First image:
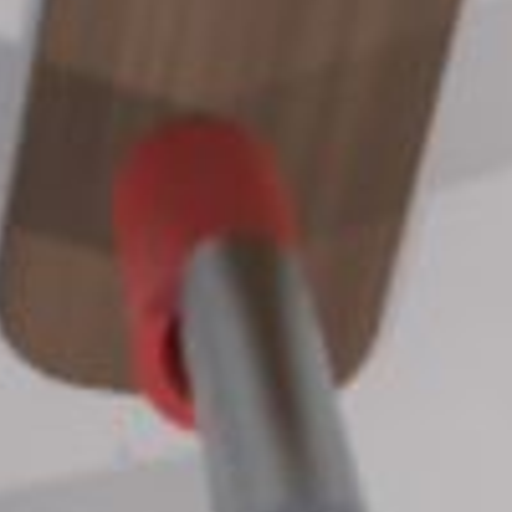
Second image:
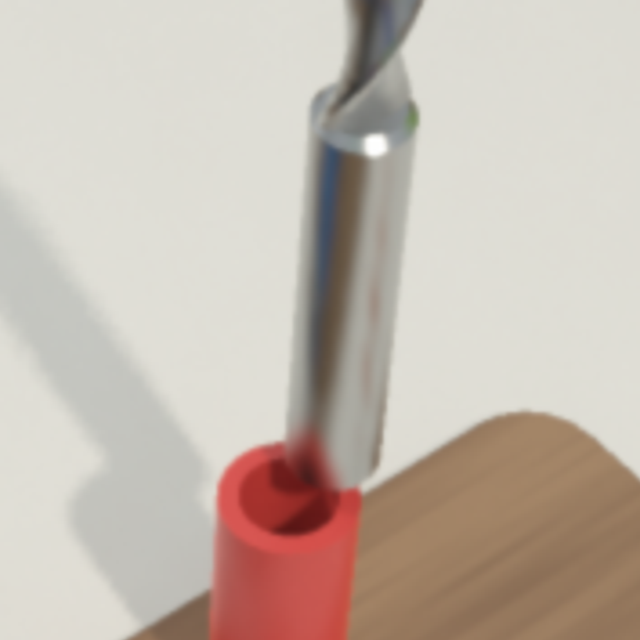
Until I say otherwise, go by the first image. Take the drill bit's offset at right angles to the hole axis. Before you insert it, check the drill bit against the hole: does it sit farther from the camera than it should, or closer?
Closer

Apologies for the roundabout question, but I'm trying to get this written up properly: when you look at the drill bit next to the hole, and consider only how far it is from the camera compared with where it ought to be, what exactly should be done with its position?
Move it farther from the camera

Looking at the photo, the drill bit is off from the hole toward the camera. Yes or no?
Yes

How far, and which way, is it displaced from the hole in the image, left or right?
2 mm right
